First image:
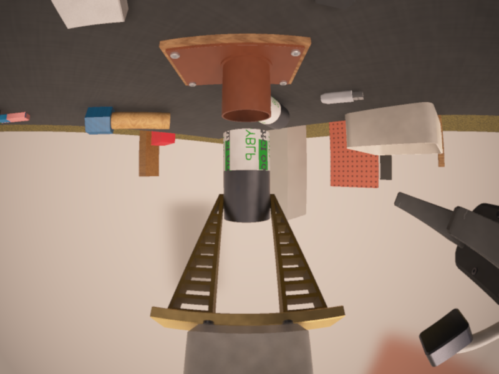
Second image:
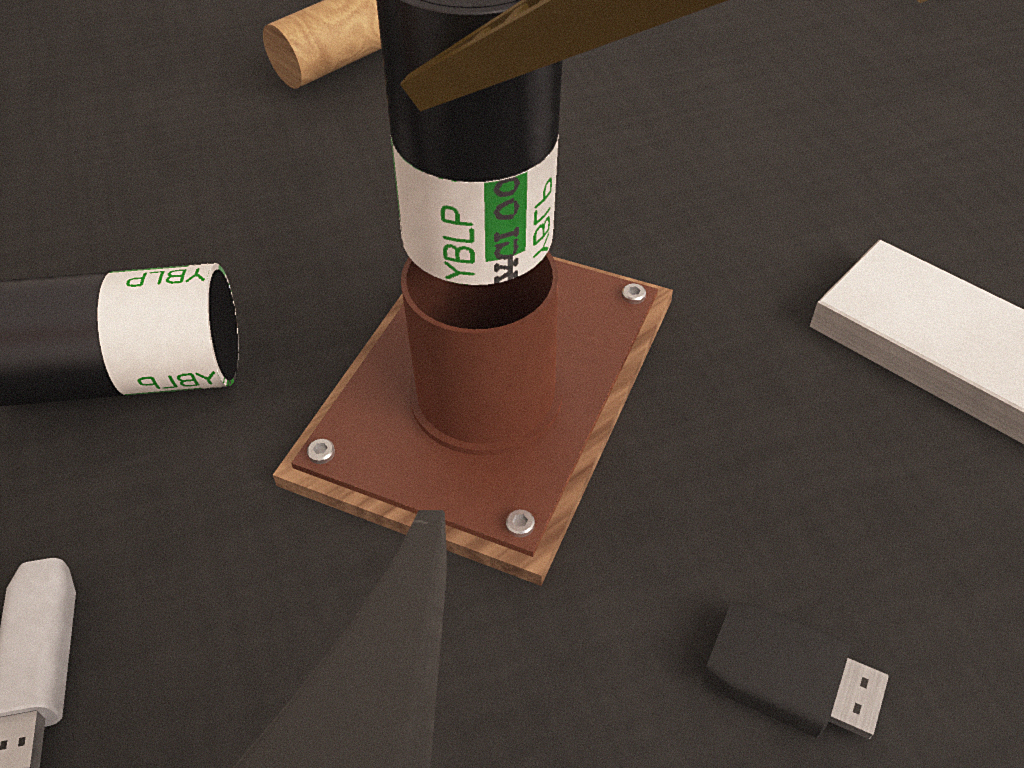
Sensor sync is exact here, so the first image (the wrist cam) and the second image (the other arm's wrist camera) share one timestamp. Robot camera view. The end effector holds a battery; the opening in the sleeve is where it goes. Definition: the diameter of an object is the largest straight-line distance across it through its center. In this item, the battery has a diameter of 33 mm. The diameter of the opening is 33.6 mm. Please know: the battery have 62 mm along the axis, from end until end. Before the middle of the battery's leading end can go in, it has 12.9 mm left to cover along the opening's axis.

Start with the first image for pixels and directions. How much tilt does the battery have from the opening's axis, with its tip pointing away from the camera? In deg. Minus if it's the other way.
2

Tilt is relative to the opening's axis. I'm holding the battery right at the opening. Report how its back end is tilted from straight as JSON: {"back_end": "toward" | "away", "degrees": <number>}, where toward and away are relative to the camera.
{"back_end": "toward", "degrees": 2}

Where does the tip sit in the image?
[246, 133]

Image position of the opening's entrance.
[246, 116]

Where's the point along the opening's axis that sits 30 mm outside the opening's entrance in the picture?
[246, 157]

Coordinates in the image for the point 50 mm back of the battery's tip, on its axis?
[246, 203]

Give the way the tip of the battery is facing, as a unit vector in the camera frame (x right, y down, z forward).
[-0.01, -1.00, -0.02]

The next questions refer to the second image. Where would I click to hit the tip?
[477, 232]

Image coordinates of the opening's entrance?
[479, 275]

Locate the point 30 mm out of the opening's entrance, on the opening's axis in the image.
[473, 168]

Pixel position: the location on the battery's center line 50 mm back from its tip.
[471, 20]

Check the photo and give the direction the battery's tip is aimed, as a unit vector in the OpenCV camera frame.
[-0.01, 0.63, 0.78]

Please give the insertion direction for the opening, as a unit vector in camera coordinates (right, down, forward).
[0.01, 0.64, 0.77]

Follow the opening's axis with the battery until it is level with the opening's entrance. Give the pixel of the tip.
[479, 275]

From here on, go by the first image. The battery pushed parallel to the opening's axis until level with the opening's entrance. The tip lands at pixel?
[246, 116]

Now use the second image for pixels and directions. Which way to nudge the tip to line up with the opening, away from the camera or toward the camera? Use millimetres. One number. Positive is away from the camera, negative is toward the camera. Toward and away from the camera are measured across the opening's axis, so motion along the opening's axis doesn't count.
-0.1

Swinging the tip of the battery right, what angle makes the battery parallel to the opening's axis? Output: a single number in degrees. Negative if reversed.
1

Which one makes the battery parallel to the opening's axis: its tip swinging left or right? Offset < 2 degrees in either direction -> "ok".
ok
